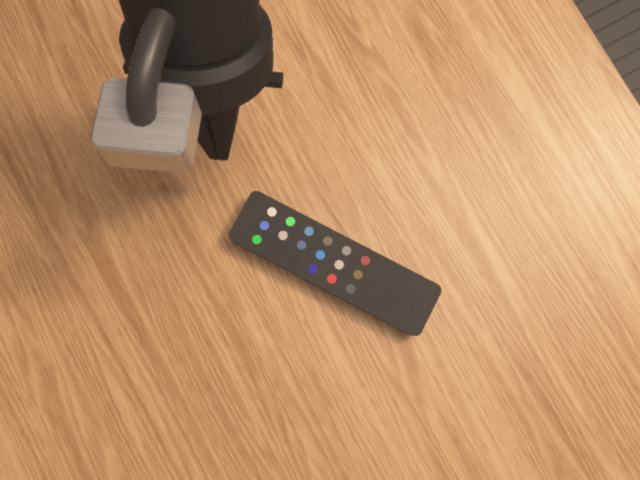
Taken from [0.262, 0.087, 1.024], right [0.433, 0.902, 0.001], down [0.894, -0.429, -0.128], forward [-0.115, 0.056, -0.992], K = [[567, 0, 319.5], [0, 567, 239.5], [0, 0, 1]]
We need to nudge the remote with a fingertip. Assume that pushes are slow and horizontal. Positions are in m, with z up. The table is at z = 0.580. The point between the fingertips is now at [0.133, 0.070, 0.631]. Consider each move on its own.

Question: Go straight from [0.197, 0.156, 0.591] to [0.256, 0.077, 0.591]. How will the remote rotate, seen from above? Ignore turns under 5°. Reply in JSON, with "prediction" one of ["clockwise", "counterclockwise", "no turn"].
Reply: {"prediction": "counterclockwise"}

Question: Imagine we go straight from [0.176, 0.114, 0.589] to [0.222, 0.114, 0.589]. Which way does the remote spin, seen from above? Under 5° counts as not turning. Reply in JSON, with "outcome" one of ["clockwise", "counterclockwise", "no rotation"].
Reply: {"outcome": "counterclockwise"}

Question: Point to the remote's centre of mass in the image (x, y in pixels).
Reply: [334, 263]

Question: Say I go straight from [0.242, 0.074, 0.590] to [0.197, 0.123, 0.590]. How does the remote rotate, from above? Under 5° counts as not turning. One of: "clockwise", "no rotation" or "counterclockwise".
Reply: clockwise

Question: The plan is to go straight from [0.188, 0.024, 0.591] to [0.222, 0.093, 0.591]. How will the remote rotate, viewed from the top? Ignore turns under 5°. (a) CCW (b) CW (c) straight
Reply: b

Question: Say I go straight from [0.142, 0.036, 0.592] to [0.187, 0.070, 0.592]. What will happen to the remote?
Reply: It slides along with almost no turn.

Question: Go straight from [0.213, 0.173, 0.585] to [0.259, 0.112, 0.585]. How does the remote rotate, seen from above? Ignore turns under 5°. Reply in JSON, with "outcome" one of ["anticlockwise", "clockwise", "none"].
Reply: {"outcome": "clockwise"}

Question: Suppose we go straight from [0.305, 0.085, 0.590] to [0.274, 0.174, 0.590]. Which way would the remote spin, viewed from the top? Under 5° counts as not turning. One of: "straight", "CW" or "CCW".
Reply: CCW

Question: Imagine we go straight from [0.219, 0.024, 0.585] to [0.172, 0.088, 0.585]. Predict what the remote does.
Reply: It slides, and turns clockwise by about 25° (seen from above).
